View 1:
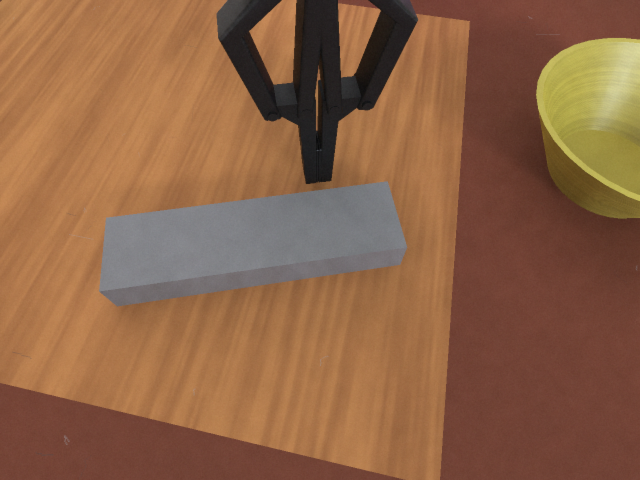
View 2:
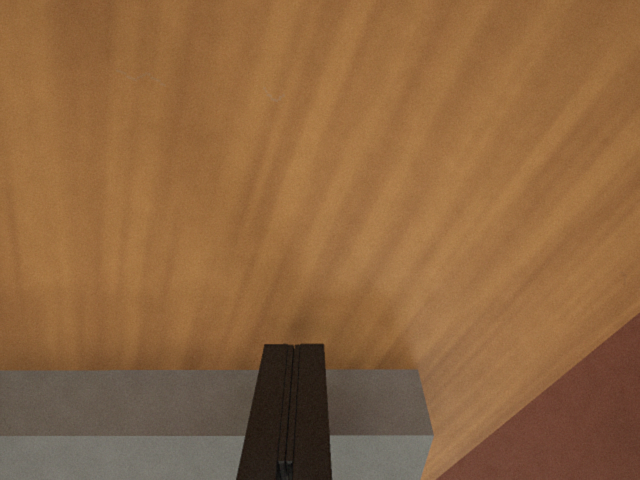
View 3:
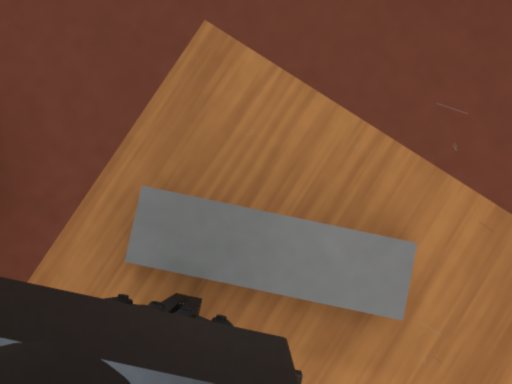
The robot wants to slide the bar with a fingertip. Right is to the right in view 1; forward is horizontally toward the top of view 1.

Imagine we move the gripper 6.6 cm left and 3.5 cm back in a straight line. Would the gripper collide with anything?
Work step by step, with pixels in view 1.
Path of the gripper's tip: (316, 173) to (192, 225)
Height above the table: 1.1 cm to 1.1 cm
After 3.7 cm, a finger hits the bar at (255, 208).
Answer: Yes.
